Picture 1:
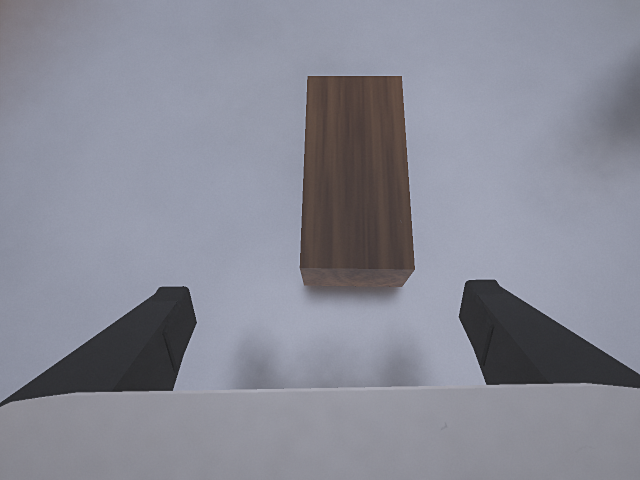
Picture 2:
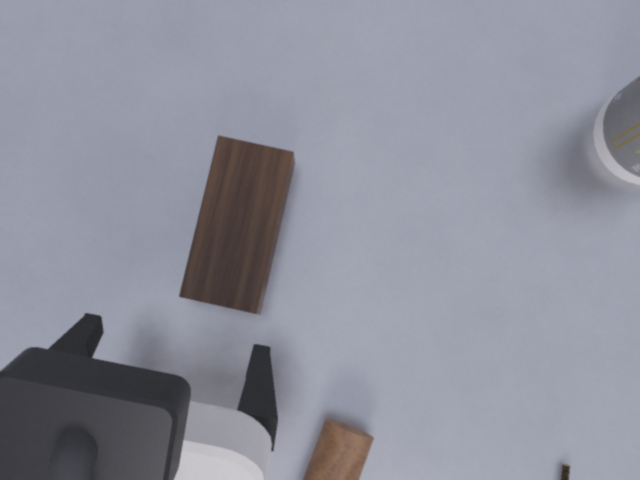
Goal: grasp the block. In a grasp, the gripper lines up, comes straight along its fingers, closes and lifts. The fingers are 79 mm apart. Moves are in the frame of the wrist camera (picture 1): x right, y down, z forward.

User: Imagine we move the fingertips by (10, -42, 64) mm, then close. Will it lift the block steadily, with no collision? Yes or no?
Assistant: Yes

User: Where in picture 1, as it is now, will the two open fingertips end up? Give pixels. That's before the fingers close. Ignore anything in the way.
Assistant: (260, 190) and (432, 185)

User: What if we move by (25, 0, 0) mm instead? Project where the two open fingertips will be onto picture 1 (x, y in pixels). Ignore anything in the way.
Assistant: (277, 305) and (546, 299)

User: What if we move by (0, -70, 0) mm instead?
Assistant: (193, 70) and (461, 62)

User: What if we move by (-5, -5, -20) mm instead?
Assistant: (149, 297) and (471, 290)
